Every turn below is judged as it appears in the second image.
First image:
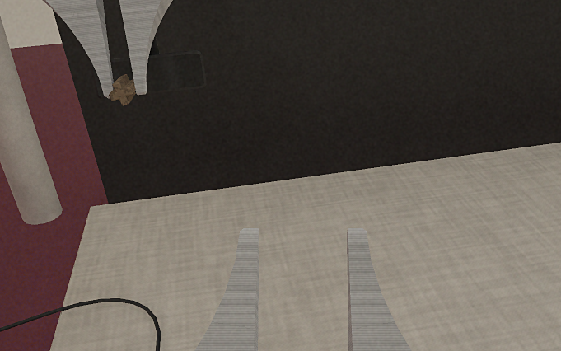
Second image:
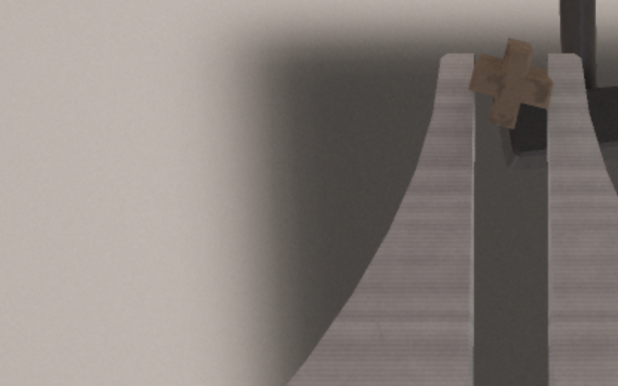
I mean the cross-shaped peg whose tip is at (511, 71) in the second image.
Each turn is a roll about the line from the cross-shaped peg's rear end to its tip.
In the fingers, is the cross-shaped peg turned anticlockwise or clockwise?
clockwise
